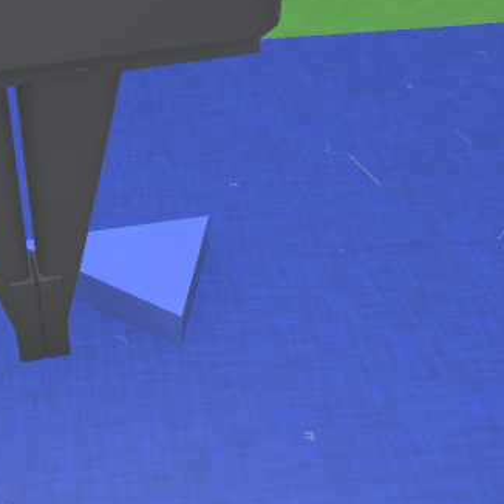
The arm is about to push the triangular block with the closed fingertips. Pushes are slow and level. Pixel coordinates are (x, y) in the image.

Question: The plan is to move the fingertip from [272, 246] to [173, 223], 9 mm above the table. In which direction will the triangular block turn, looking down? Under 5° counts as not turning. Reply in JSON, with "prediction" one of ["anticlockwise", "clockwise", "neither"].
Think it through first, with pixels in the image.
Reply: In the image, it goes mostly left.
The center of mass is at [134, 271].
The push's line passes above the center of mass.
Pushing left, above the center of mass, turns it counterclockwise.
Answer: {"prediction": "anticlockwise"}
